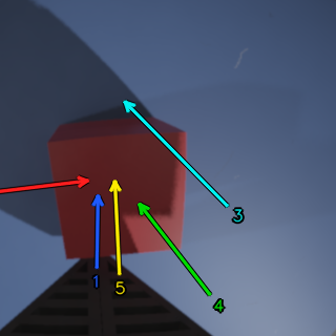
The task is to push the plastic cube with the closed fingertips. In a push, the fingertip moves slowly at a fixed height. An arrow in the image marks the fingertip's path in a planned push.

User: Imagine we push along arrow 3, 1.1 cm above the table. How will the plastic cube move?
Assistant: It slides, and turns counterclockwise by about 30° (seen from above).
